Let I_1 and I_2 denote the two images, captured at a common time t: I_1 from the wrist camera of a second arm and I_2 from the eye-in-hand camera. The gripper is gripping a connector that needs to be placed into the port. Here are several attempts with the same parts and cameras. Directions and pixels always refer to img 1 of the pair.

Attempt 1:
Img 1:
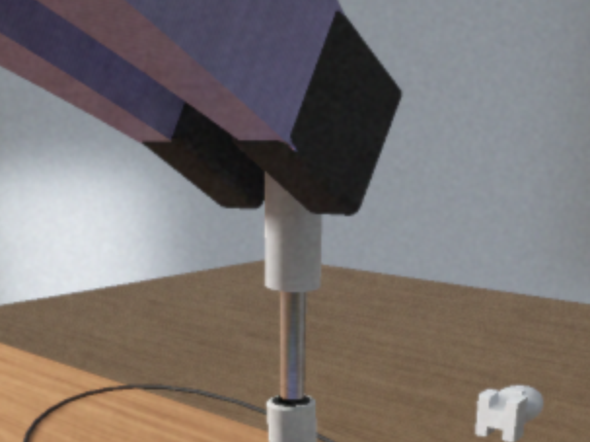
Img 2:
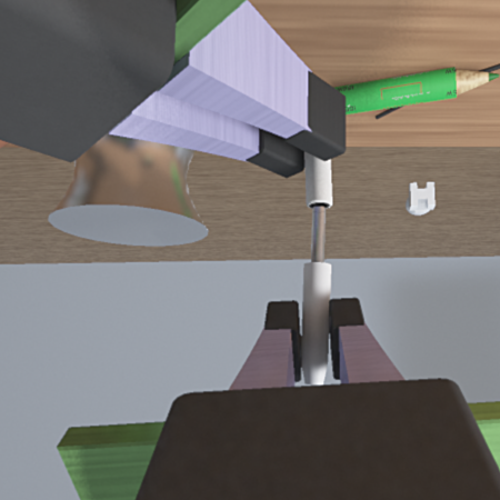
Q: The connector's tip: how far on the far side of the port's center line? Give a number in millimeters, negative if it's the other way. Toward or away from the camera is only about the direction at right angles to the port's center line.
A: 0.1
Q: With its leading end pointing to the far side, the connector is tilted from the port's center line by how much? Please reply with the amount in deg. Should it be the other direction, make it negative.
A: 3

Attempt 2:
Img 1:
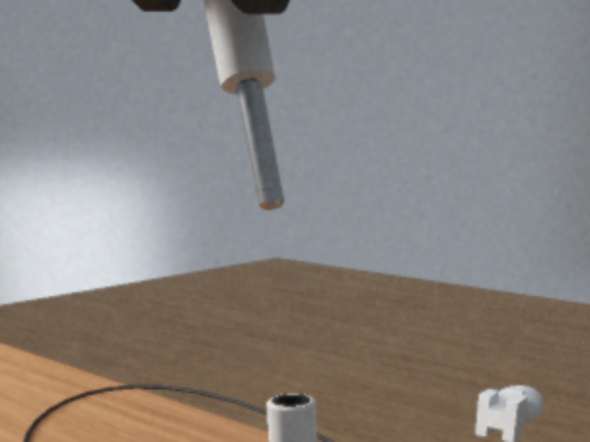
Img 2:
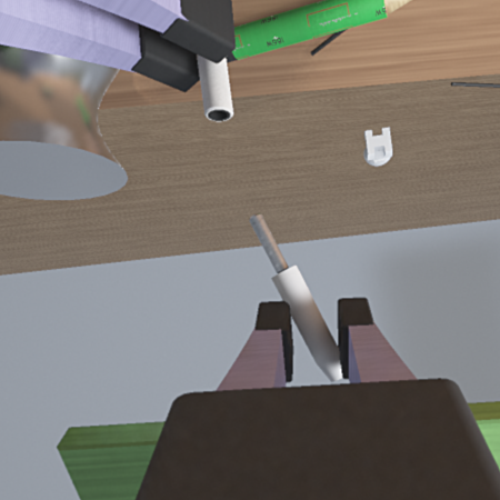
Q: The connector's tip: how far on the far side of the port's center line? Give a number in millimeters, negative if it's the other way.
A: 6.4
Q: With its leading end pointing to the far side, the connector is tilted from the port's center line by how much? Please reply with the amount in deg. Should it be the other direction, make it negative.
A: -19
